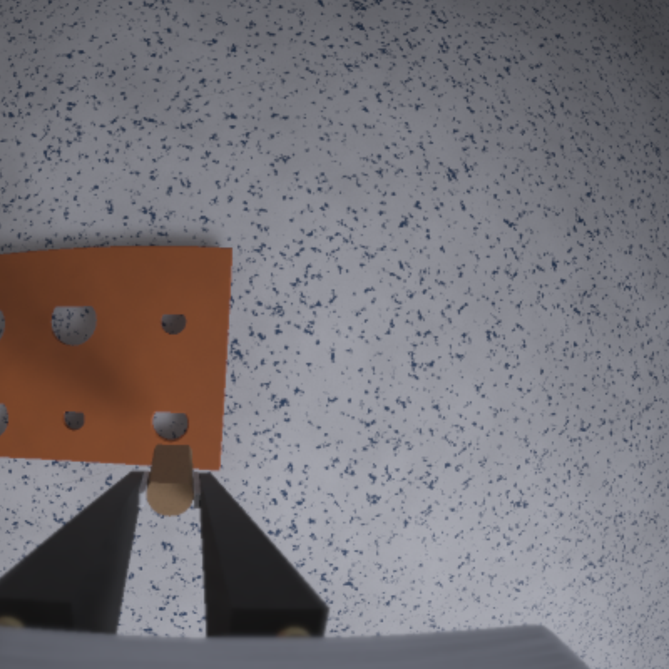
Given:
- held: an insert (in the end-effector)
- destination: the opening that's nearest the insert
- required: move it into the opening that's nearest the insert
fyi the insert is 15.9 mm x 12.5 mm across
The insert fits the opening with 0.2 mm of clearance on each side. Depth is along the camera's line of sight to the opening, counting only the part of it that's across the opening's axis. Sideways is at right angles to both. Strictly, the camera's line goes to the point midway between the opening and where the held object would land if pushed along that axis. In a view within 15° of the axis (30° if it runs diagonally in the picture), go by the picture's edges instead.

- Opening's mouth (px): (169,423)
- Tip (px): (172,455)
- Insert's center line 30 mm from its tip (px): (170,486)
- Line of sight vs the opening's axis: 15°
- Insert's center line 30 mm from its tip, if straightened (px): (161,479)
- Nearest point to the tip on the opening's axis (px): (160,437)
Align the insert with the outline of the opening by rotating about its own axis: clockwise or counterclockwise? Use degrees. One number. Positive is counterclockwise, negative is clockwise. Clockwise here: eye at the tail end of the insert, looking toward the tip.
0
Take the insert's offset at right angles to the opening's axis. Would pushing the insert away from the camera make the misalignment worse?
Yes
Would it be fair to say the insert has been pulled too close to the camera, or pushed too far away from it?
pushed
